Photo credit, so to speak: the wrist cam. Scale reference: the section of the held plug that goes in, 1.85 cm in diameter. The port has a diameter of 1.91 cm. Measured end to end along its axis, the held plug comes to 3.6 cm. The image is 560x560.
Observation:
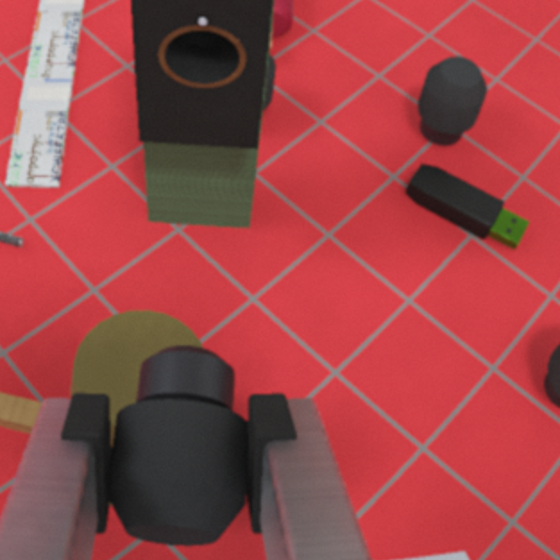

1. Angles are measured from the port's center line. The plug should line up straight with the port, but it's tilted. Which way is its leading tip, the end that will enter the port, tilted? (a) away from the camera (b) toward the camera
a

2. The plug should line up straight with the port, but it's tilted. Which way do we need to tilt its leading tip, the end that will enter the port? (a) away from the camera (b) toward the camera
b

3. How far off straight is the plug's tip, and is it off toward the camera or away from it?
2°, away from the camera

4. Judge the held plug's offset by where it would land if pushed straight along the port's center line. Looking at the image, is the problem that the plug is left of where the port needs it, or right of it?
It's right of it.

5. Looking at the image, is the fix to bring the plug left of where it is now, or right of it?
The fix is to bring it left.

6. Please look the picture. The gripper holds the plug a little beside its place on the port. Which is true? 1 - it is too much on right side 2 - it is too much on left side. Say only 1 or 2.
1

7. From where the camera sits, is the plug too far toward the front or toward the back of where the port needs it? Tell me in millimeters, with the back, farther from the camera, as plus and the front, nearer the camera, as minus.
+5.3 mm

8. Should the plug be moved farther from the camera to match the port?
No

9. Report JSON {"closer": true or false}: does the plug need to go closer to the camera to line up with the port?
{"closer": true}
